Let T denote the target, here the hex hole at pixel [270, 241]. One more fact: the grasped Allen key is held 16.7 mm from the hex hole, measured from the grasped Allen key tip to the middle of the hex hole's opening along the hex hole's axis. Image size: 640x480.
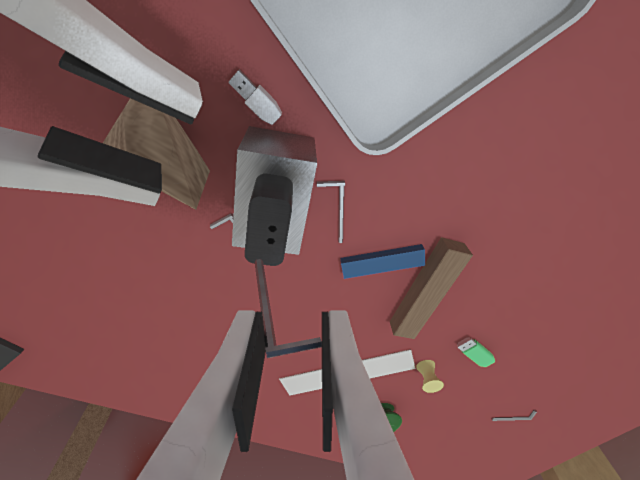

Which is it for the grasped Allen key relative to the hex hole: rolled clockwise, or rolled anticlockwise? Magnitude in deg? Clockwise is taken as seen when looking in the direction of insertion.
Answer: Hard to tell from this view: somewhere between 6.0° clockwise and 32.0° anticlockwise. A closer look or another angle would help.
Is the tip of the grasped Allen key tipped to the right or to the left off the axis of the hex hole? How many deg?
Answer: Left, 11.3°
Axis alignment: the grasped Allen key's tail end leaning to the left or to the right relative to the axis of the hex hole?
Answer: Right
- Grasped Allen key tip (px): (258, 261)
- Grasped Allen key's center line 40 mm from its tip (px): (269, 338)
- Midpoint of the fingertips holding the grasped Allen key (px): (292, 330)
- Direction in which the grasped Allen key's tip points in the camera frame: [-0.23, -0.56, 0.79]
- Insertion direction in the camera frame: [-0.04, -0.55, 0.83]
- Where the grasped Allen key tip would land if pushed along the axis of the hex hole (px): (262, 239)
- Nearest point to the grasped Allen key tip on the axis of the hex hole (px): (267, 263)
